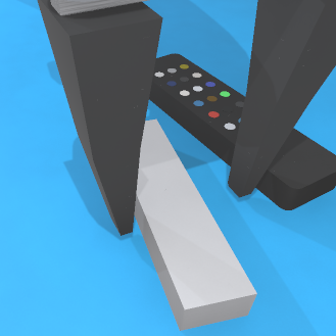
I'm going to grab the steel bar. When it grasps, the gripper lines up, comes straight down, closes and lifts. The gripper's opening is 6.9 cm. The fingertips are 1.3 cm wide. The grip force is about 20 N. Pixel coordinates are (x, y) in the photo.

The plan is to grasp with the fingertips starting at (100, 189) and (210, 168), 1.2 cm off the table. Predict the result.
It's held firmly, and lifts cleanly.
